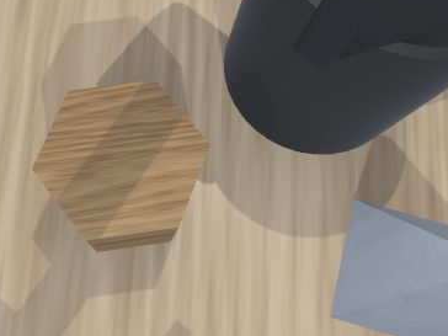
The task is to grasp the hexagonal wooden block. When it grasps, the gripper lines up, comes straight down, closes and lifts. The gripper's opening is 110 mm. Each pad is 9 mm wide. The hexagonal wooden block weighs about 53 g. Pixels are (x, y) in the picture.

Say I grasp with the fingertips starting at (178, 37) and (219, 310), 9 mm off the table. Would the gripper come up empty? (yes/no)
yes
